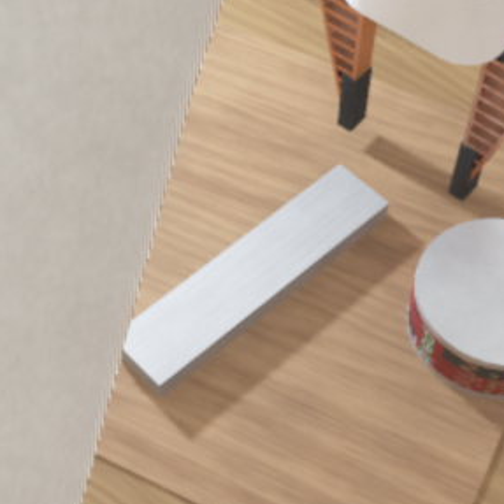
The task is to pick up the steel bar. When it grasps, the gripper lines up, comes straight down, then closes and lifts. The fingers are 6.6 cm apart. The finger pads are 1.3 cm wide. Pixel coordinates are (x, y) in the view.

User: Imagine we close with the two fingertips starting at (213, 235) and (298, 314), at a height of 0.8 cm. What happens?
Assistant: It's held firmly, and lifts cleanly.
